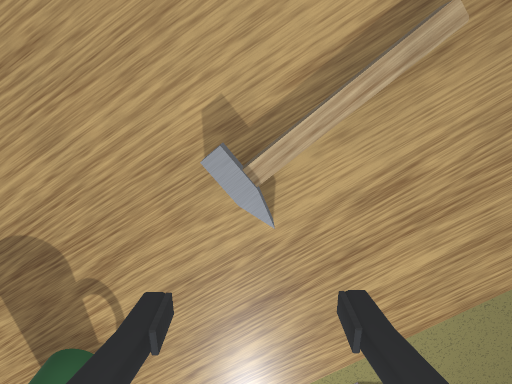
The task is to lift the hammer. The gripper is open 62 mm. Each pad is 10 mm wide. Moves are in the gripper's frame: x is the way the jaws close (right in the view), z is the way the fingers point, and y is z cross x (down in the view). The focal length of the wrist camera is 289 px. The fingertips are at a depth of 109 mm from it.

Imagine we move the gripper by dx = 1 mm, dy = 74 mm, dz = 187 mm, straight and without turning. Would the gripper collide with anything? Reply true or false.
true

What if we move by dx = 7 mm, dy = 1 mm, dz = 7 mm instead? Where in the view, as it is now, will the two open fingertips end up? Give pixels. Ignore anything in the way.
(196, 292) and (350, 291)

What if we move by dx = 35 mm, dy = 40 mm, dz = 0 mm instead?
(265, 382) and (413, 381)
